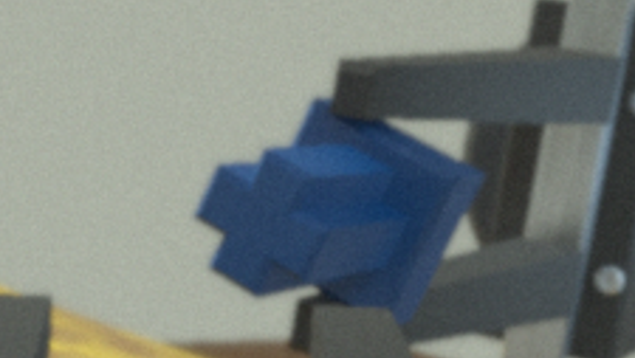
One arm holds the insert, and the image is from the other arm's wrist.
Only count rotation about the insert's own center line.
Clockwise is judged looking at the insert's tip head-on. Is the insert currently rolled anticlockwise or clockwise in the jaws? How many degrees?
Clockwise, 16.7°

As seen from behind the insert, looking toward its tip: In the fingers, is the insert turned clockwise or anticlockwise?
Anticlockwise

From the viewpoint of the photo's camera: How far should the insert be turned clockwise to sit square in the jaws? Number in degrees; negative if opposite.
-16.7

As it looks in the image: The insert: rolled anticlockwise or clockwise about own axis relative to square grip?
Clockwise
